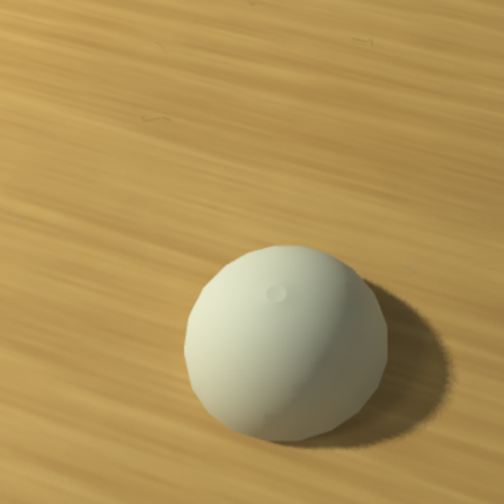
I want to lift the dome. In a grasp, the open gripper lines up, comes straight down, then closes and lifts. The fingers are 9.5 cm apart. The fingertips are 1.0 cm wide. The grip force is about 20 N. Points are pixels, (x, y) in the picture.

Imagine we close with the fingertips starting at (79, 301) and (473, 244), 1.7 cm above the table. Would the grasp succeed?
No.
